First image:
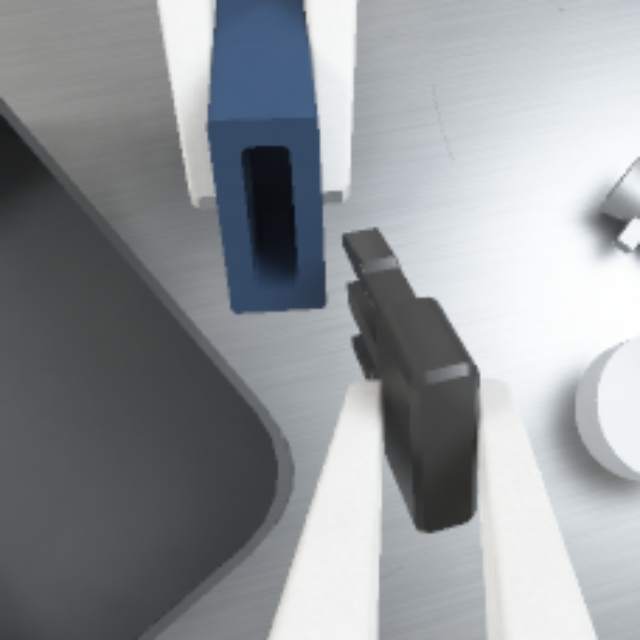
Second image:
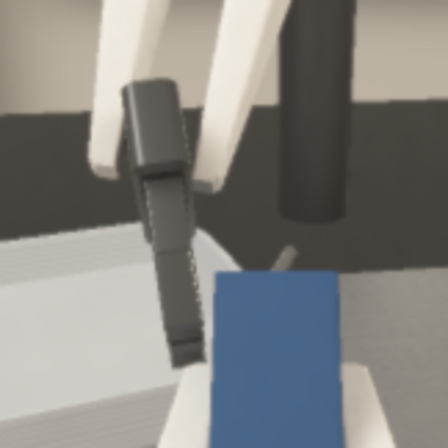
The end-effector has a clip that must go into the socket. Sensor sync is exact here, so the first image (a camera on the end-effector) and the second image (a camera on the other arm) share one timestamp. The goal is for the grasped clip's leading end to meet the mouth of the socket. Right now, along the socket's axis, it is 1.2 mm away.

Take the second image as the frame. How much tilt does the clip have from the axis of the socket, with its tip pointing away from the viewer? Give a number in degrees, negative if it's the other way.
+3
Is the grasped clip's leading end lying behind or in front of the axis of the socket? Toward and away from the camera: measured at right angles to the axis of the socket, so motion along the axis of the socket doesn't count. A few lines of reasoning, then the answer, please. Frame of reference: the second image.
The second image: tip at [186, 347], socket at [276, 323]
The first image: tip at [364, 290], socket at [271, 223]
Let g be the gap along the axis, d the offset away from the second image's camera, and s the offset to the right in the second image
s ≈ -12.4 mm
In the second image it looks -3.5 mm out along the axis: 0.93 g - 0.38 d - 0.02 s = -3.5
In the first image it looks 10.3 mm out along the axis: 0.55 g + 0.83 d + 0.09 s = 10.3
Solving: g = 1.3 mm, d = 12.9 mm
So: behind
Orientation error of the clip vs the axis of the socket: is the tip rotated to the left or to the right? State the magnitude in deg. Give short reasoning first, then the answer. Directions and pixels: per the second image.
Tip at [186, 347]
30 mm back along its center line: [160, 168]
If it were straight, that would be at [194, 172]
The difference has a component of 33.3 px to the left
At about 6.32 px/mm, that's 33.3 / 6.32 = 5.3 mm
Its back end leans asin(5.3 / 30) = 10° that way, so its tip points to the right
So: 10° right
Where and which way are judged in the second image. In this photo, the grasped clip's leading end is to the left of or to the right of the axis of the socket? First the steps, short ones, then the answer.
Tip at [186, 347], socket at [276, 323]
Gap along the axis ≈ 1.2 mm
Pushed straight in, it lands at [186, 355]
Its miss has a component of 89.0 px to the left
Scale that way ≈ 7.17 px/mm
Offset = 89.0 / 7.17 = 12.4 mm
So: left
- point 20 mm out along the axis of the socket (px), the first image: [274, 311]
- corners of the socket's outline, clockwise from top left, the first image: [239, 147], [289, 145], [299, 289], [255, 292]
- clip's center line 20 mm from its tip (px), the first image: [403, 369]
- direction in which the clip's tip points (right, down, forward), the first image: [-0.31, -0.58, 0.75]
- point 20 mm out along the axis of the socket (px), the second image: [276, 193]
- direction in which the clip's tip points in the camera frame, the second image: [0.17, 0.93, -0.33]
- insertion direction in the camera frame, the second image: [0.00, 0.92, -0.40]
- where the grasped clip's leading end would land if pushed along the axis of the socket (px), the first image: [363, 285]
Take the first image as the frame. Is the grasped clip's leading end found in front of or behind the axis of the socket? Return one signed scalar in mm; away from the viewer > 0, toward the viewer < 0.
+12.7
